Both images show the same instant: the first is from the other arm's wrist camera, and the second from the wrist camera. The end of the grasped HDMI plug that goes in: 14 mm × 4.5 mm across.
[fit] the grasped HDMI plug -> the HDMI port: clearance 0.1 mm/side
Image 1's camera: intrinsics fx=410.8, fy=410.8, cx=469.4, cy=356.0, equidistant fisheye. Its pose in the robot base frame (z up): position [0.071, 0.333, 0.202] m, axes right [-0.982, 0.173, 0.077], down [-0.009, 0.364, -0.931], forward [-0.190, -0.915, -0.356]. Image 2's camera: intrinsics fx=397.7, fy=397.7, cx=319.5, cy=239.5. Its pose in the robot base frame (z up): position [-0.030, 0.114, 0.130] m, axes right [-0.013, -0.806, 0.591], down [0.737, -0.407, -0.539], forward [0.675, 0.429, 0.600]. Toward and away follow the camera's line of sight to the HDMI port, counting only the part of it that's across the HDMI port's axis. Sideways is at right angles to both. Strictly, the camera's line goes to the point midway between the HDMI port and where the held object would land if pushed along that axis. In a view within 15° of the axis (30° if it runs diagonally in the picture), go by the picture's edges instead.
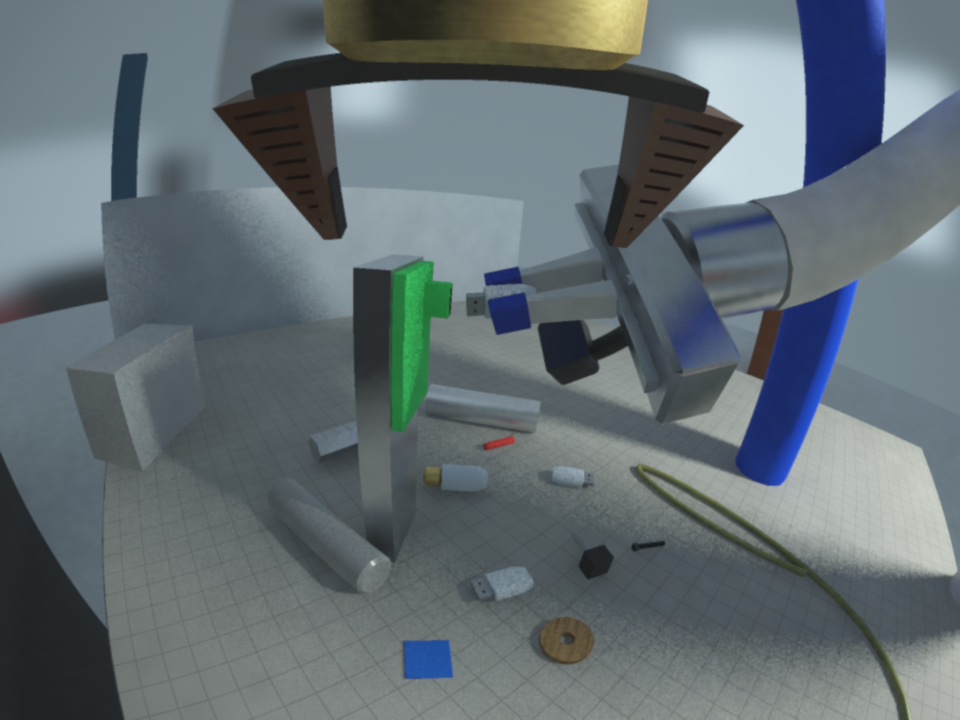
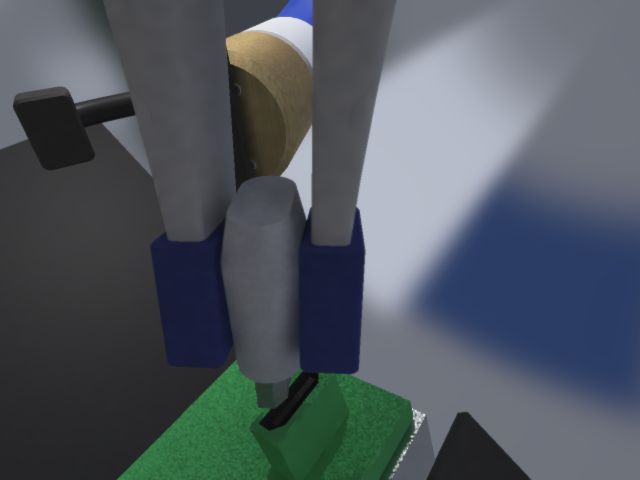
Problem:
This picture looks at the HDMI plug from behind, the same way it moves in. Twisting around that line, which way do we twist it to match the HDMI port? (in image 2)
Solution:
Clockwise.
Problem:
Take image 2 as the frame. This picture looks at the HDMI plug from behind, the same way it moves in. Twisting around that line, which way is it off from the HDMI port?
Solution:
Counterclockwise.
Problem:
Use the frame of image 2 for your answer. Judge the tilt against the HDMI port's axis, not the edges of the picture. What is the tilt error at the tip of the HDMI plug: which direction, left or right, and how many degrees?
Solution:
Left, 12.8°
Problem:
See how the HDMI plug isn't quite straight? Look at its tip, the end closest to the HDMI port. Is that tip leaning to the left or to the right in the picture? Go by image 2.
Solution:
Left
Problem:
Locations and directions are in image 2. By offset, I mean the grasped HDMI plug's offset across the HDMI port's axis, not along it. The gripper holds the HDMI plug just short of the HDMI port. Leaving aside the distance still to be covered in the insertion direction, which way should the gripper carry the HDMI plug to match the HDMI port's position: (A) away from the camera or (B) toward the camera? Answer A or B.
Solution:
A
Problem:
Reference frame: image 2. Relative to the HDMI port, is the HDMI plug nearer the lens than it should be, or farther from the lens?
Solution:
Nearer
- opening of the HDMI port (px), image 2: (293, 397)
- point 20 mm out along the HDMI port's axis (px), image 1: (490, 305)
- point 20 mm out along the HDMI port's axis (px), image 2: (257, 319)
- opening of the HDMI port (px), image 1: (450, 300)
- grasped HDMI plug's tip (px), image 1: (466, 303)
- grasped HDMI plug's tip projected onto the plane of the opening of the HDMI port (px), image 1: (450, 302)
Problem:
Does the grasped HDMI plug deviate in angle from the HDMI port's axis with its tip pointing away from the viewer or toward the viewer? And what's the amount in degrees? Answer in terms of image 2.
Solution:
away, 7.7 deg
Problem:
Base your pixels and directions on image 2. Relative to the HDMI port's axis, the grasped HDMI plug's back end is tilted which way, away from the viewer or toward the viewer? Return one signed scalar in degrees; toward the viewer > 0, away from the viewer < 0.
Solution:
7.7
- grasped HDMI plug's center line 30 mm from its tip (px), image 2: (265, 224)
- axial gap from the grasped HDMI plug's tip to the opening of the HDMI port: 7.9 mm
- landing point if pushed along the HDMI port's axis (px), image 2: (291, 402)
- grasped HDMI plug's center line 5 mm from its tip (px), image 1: (476, 303)
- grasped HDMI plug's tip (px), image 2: (278, 373)
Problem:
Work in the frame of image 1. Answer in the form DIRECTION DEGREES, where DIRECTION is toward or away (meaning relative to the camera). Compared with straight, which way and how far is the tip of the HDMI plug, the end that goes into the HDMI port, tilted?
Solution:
toward 10.8
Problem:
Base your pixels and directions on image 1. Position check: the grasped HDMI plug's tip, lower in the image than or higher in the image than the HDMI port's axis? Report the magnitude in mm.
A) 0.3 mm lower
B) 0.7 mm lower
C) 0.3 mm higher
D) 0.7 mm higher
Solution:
B
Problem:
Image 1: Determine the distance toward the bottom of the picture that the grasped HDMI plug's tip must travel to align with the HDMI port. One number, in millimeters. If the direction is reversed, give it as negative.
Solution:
-0.7
